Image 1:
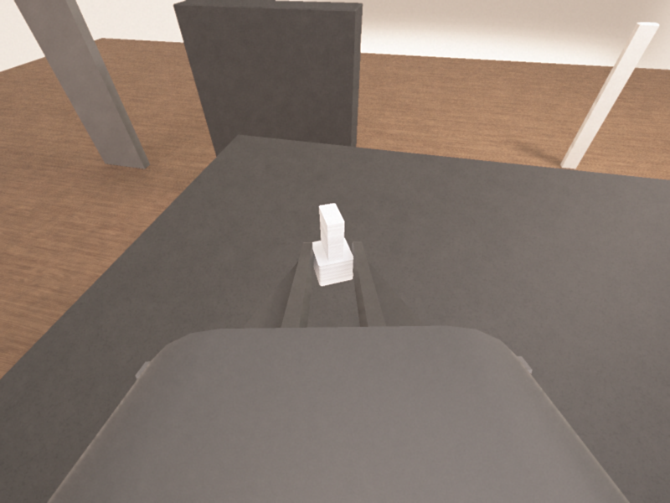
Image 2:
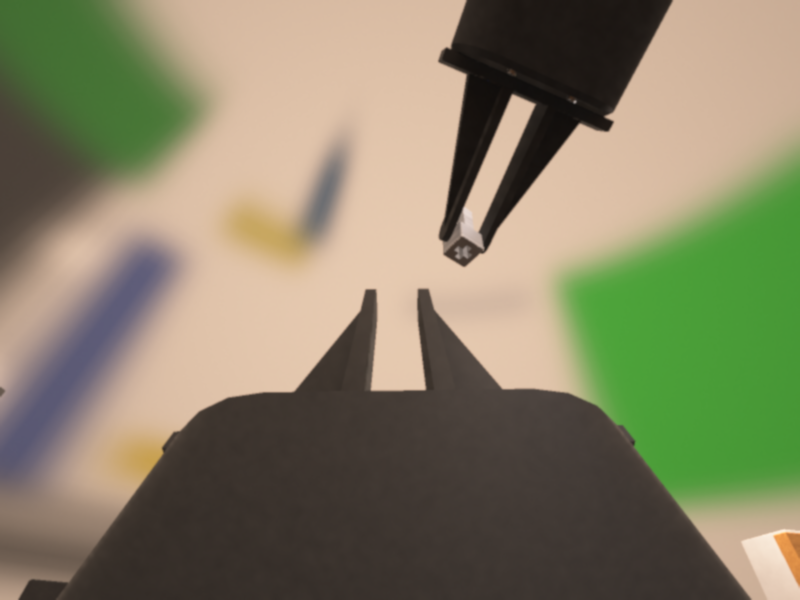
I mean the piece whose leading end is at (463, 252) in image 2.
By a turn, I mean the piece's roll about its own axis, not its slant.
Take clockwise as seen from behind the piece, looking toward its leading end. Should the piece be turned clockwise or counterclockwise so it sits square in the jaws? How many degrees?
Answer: 15 degrees clockwise
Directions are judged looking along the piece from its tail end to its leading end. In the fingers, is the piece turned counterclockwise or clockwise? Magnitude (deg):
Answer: 15 degrees counterclockwise
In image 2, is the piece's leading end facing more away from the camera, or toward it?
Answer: toward
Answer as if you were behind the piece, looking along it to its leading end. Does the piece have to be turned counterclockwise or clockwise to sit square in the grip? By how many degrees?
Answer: 15 degrees clockwise
